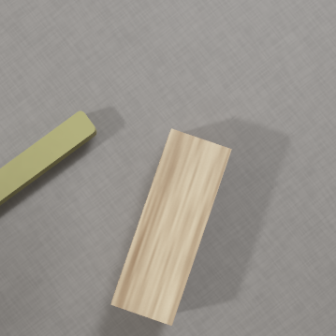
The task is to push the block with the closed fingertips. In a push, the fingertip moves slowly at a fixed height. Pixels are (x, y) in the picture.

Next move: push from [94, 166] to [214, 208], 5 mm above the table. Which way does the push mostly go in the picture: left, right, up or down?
right

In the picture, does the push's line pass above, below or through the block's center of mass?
Above it

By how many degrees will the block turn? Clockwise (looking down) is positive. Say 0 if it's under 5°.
44
